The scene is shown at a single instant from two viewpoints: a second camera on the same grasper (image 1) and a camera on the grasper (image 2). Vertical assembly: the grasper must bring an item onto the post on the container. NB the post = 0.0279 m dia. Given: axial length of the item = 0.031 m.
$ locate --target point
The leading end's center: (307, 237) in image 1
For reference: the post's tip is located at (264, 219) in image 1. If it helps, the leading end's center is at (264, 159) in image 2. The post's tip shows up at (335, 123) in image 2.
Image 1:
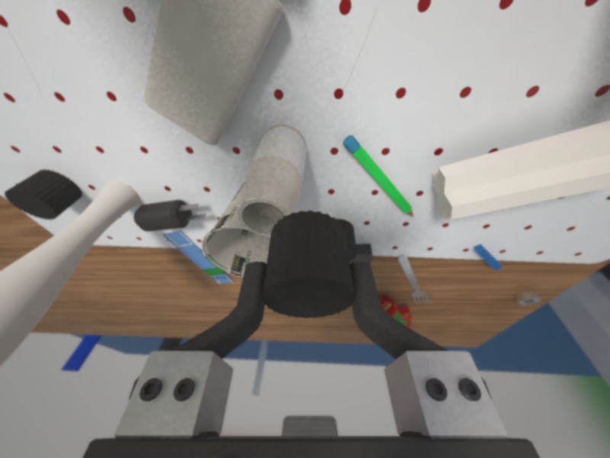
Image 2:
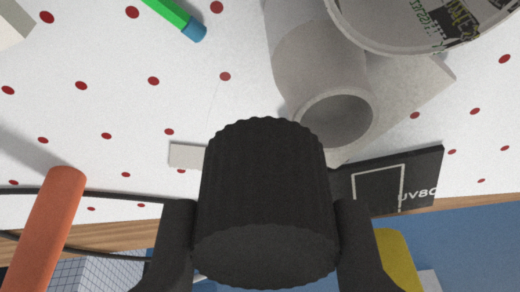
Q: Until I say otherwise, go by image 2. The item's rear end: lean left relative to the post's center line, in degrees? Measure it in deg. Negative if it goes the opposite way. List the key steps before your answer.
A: Leading end at (264, 159)
30 mm back along its center line: (265, 259)
If it were straight, that would be at (274, 259)
The difference has a component of 8.6 px left
At about 4.35 px/mm, that's 8.6 / 4.35 = 2.0 mm
Its rear end leans asin(2.0 / 30) = 4° that way, so its leading end points right
So: 4
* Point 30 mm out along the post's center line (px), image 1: (250, 269)
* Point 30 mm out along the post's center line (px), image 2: (361, 205)
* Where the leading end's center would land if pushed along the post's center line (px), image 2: (261, 130)
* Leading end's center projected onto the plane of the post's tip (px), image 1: (309, 219)
